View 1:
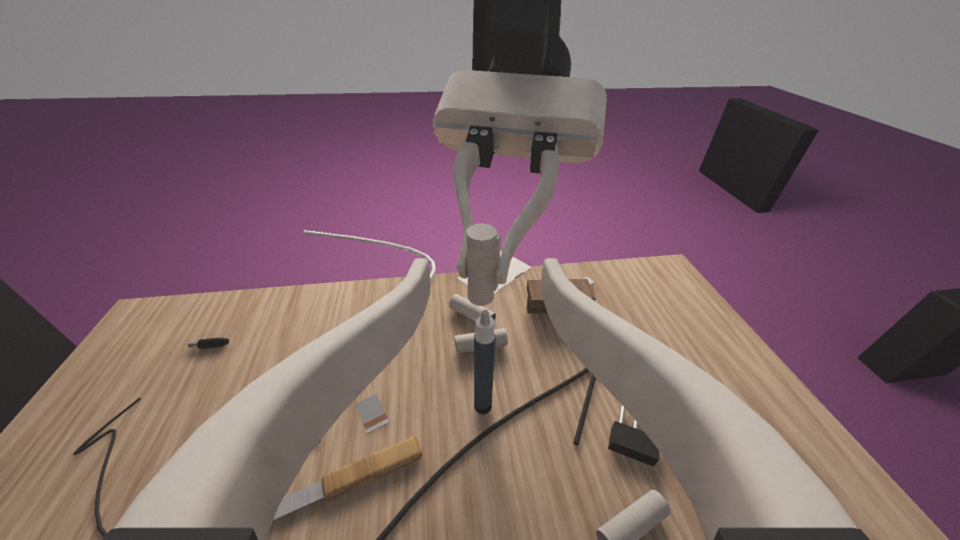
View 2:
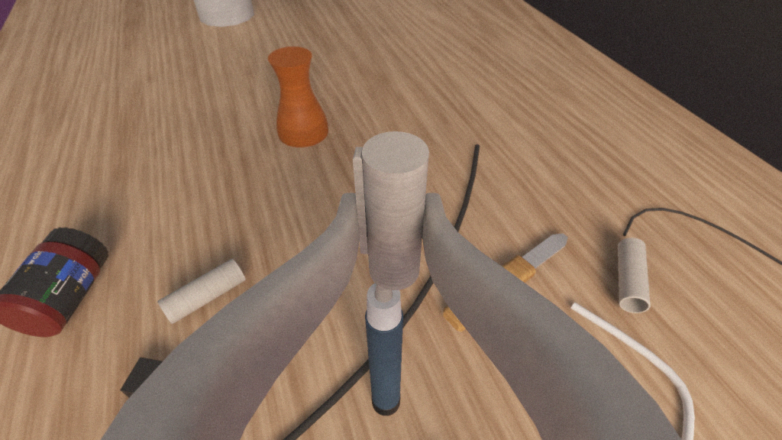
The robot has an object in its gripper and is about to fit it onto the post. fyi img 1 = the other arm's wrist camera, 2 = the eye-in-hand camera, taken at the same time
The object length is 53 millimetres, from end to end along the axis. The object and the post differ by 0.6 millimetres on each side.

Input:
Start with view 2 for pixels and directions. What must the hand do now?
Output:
Move the object 4.1 mm left and 3.1 mm to the far side. Then guide it straight on.
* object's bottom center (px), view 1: (480, 297)
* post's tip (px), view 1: (485, 311)
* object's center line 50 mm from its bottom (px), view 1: (481, 235)
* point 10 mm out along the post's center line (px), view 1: (485, 301)
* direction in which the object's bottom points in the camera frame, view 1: [-0.02, 0.76, 0.65]
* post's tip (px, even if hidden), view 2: (383, 279)
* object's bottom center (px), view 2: (394, 269)
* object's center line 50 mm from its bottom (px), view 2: (395, 160)
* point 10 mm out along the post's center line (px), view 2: (383, 263)
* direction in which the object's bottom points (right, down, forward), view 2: [0.00, 0.68, 0.73]
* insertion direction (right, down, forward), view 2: [0.00, 0.68, 0.73]
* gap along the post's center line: 10.4 mm
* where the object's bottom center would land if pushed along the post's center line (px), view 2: (394, 286)
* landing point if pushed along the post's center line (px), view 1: (480, 307)
